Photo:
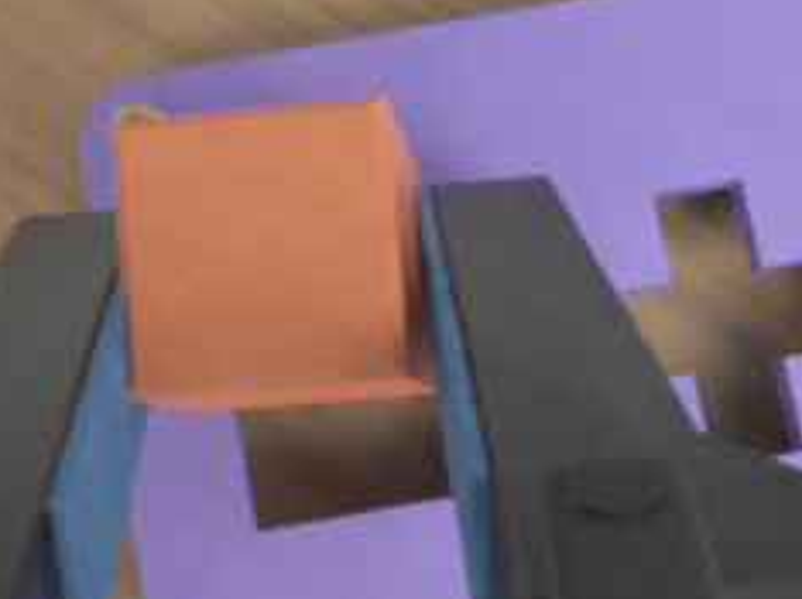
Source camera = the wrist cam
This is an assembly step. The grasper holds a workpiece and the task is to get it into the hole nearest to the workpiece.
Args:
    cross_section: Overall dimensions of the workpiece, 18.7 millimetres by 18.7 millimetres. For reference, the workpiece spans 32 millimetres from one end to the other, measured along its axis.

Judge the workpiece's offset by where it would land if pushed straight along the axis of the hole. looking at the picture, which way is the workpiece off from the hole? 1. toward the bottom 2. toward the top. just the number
2
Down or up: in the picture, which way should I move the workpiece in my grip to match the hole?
down
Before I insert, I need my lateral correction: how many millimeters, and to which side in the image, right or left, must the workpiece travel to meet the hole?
3.0 mm, right
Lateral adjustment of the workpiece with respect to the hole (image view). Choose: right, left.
Right
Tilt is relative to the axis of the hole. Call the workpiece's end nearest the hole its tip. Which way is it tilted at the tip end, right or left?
right
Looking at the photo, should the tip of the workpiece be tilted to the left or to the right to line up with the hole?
To the left.
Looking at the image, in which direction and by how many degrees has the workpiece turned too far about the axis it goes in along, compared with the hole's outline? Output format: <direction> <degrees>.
clockwise 5.5
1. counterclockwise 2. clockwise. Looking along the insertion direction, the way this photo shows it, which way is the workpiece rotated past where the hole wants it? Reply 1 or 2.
2
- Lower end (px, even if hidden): (319, 290)
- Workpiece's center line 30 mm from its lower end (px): (259, 248)
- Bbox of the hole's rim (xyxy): [215, 244, 500, 532]
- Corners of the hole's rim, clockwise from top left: (215, 286), (453, 244), (500, 489), (254, 532)
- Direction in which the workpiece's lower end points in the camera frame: [0.14, 0.21, 0.97]
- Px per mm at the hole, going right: 11.8
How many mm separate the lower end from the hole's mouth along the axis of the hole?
Can't tell exactly from nearly end-on: probably 0 to 3 mm. A look from the side would settle it.
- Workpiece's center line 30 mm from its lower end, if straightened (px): (302, 241)
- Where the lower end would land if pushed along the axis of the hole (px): (320, 292)
